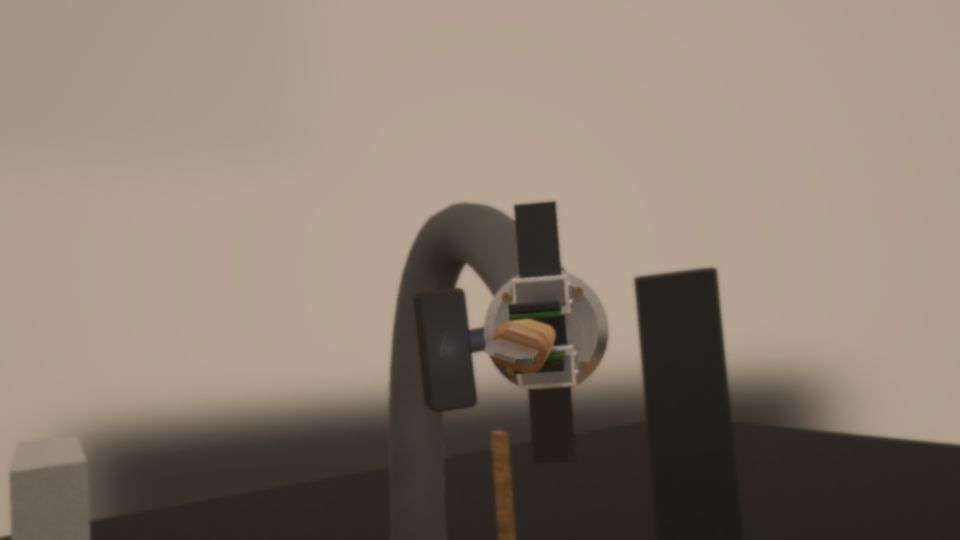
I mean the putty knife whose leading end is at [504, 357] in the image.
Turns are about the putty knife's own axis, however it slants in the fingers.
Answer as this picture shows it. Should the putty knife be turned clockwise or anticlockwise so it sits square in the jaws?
Anticlockwise
